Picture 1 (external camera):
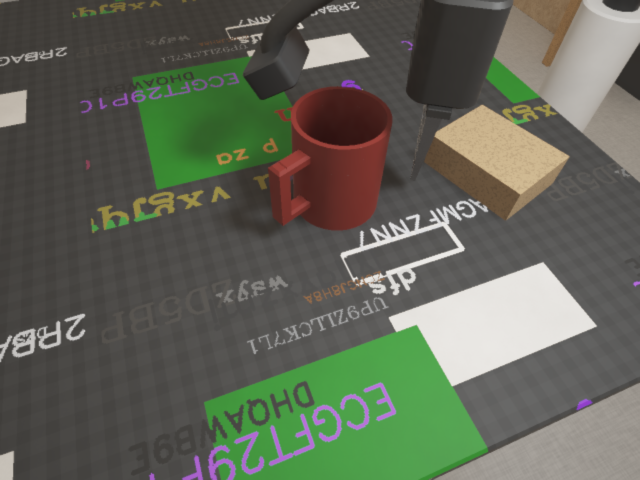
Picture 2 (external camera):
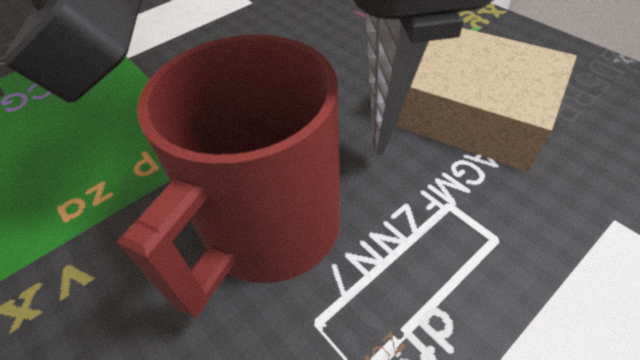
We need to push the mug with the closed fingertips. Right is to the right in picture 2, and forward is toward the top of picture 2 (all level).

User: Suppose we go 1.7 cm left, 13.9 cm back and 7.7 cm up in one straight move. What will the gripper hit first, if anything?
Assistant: Nothing
